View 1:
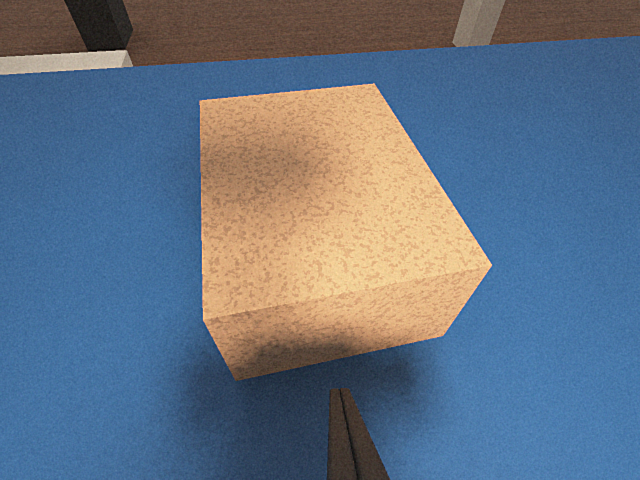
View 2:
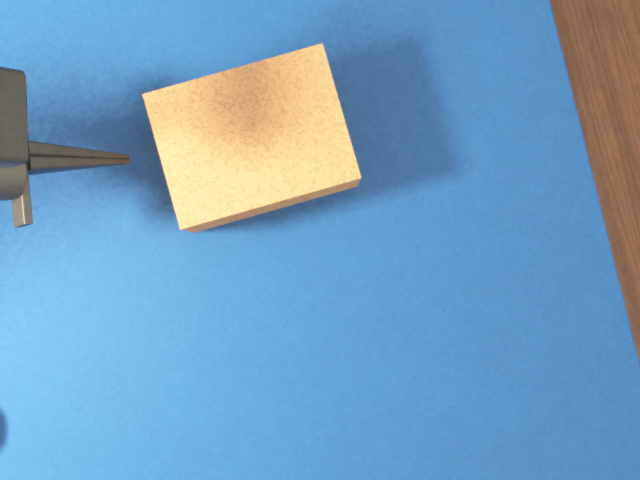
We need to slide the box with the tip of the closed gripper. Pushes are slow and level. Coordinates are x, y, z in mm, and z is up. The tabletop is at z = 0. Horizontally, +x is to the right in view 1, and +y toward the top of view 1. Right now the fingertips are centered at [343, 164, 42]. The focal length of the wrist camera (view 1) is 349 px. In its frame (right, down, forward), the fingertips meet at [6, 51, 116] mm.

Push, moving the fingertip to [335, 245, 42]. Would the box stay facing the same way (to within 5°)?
Yes

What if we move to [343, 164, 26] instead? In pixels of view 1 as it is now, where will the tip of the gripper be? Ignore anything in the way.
[336, 405]

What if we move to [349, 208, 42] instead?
[349, 282]
